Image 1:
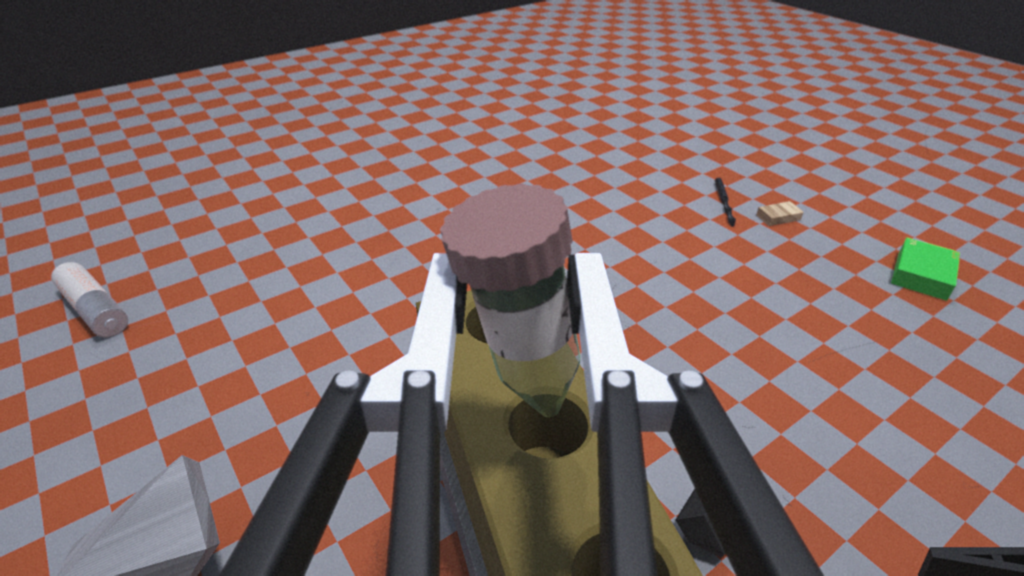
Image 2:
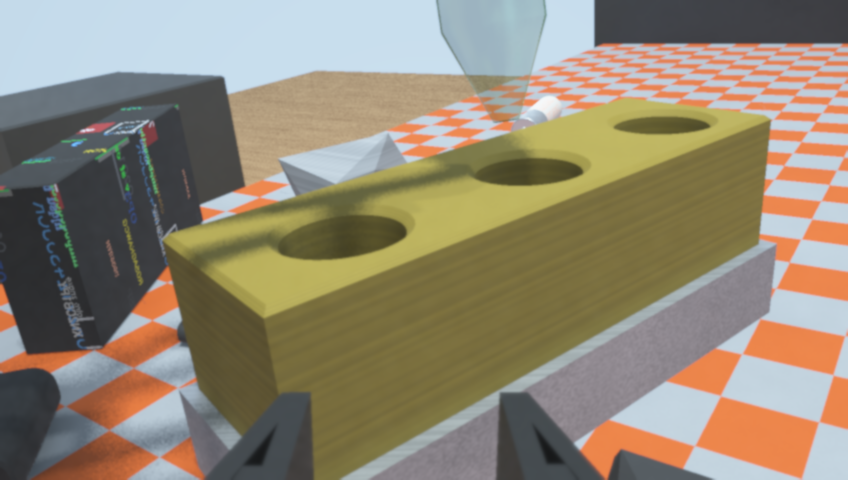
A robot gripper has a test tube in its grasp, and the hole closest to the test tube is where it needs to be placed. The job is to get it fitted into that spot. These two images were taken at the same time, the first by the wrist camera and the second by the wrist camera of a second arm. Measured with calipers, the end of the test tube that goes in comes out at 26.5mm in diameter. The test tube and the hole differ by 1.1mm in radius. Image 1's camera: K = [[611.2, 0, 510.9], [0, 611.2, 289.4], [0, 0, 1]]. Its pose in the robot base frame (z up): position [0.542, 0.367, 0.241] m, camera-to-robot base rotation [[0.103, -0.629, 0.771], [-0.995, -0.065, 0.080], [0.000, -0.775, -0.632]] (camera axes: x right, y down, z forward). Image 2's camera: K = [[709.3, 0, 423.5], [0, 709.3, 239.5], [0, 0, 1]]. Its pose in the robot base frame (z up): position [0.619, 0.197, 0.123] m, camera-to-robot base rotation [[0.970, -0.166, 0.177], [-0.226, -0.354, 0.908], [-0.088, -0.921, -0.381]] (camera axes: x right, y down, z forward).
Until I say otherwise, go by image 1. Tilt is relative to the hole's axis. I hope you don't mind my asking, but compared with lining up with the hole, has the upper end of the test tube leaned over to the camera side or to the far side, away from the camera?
Camera side
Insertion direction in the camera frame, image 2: [0.09, 0.92, 0.38]
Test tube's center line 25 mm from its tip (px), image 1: (537, 358)
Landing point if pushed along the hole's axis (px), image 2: (508, 169)
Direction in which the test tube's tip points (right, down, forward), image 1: [0.19, 0.75, 0.63]

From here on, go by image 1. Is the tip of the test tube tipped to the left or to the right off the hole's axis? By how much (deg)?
11 deg right
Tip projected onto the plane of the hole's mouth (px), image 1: (548, 433)
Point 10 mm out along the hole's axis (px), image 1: (549, 402)
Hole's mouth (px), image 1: (548, 420)
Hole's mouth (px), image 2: (528, 166)
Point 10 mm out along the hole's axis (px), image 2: (526, 129)
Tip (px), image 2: (506, 120)
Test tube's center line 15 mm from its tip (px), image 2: (498, 60)
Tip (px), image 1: (549, 409)

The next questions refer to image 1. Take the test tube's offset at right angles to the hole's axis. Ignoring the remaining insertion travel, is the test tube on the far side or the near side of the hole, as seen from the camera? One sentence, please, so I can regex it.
It is on the near side.

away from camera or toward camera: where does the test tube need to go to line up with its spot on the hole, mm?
away from camera, 5.5 mm

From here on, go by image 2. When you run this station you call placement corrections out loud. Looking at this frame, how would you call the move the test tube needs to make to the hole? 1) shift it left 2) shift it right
2

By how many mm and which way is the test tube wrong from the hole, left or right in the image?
5.1 mm left
